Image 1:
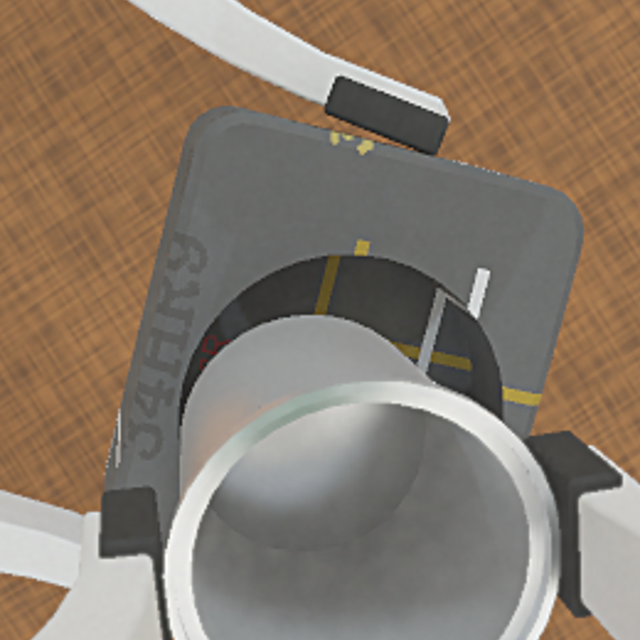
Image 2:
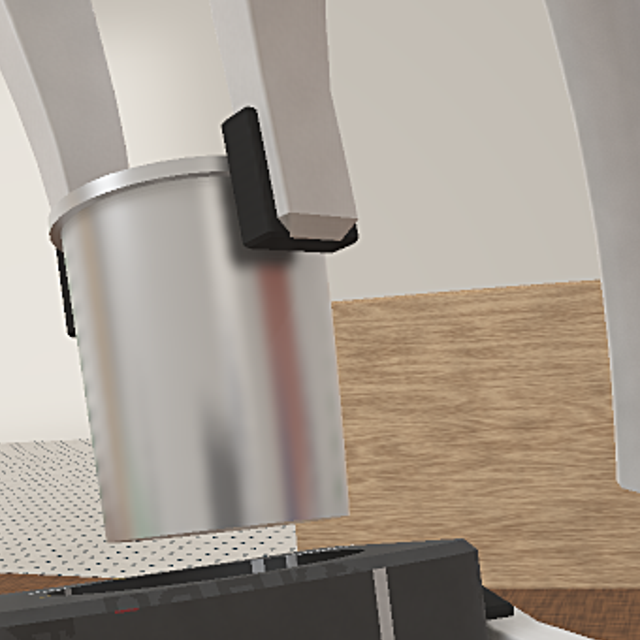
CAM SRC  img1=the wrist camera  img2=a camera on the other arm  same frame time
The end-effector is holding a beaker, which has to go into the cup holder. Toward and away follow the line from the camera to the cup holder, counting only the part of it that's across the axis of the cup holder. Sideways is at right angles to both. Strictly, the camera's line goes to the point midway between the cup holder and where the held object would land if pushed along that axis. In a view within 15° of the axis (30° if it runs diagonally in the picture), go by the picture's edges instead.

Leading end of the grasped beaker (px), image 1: [307, 438]
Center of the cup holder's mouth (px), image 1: [344, 418]
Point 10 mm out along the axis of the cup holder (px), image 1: [357, 439]
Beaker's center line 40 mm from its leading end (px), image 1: [364, 568]
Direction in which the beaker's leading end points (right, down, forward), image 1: [-0.05, -0.15, 0.99]
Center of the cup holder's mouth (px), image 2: [205, 572]
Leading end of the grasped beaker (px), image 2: [228, 530]
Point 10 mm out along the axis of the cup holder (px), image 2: [195, 495]
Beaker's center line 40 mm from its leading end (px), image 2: [190, 222]
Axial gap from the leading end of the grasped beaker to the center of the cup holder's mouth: 0.5 cm
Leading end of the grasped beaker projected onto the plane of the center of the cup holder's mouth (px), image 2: [233, 569]
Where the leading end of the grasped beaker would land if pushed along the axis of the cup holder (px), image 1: [302, 428]
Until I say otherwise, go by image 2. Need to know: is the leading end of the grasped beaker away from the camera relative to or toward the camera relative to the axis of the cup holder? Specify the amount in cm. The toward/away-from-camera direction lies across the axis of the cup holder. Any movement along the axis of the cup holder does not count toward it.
Toward, 0.4 cm
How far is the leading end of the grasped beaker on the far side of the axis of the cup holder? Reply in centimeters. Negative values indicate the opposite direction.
-0.4
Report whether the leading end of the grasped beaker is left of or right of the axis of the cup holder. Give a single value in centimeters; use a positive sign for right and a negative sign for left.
0.4
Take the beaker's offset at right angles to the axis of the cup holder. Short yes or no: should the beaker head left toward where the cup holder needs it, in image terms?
Yes
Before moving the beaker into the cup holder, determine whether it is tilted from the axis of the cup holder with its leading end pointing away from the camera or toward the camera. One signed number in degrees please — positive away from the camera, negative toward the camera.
-1
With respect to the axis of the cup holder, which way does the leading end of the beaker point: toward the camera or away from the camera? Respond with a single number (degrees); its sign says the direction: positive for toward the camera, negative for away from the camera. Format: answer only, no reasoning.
1
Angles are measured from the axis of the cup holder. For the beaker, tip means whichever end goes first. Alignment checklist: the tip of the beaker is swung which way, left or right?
left
